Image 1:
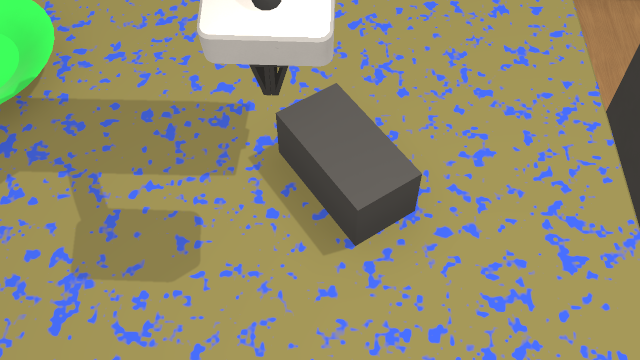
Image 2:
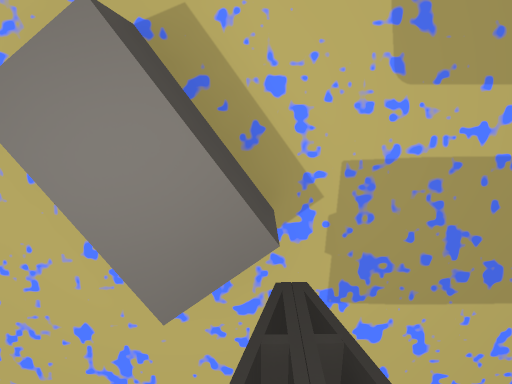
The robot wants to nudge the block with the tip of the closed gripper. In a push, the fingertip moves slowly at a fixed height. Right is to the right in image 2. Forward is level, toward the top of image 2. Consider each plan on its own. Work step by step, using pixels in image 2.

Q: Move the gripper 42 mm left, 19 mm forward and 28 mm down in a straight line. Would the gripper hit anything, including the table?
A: Path of the gripper's tip: [290, 304] to [171, 218]
Height above the table: 47 mm to 19 mm
After 13 mm, a finger hits the block at [242, 271].
Answer: Yes.

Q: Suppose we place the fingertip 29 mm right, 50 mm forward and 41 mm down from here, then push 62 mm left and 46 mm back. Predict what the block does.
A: Center of mass: [147, 165]
Path: [359, 133] to [203, 243]
Looking along the push, its line passes 38 mm left of the center of mass.
Pushing on the left turns it clockwise.
Answer: It slides, and turns clockwise by about 45° (seen from above).

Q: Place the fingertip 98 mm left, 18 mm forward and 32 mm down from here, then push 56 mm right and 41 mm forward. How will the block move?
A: Center of mass: [147, 165]
Path: [32, 217] to [171, 108]
Looking along the push, its line passes 11 mm left of the center of mass.
Pushing on the left turns it clockwise.
Answer: It slides, and turns clockwise by about 40° (seen from above).

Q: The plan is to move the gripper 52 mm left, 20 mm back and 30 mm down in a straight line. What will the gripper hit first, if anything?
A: Path of the gripper's tip: [290, 304] to [155, 310]
Height above the table: 47 mm to 17 mm
After 25 mm, a finger hits the block at [207, 295].
Answer: The block

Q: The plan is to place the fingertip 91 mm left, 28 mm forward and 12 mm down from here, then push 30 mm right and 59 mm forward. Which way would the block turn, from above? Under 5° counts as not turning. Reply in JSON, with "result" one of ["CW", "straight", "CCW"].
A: Center of mass: [147, 165]
Path: [9, 206] to [80, 9]
Looking along the push, its line passes 32 mm left of the center of mass.
Pushing on the left turns it clockwise.
Answer: {"result": "CW"}
